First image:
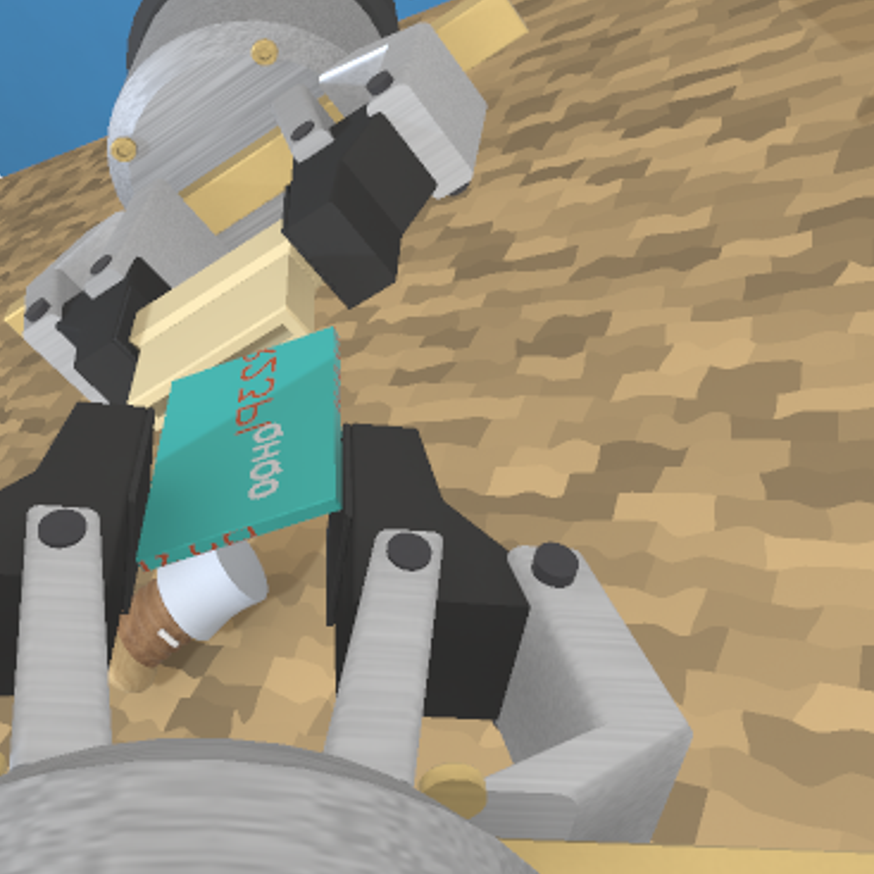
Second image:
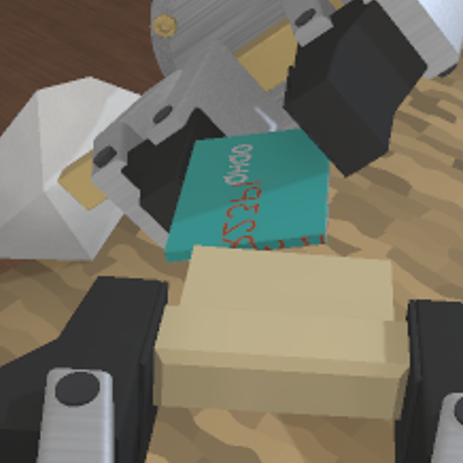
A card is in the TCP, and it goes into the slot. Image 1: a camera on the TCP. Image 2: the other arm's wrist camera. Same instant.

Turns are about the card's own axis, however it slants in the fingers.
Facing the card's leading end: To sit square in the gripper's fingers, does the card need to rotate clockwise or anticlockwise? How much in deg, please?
anticlockwise, 28.8°

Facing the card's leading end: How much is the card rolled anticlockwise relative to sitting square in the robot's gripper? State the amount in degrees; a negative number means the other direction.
-28.8
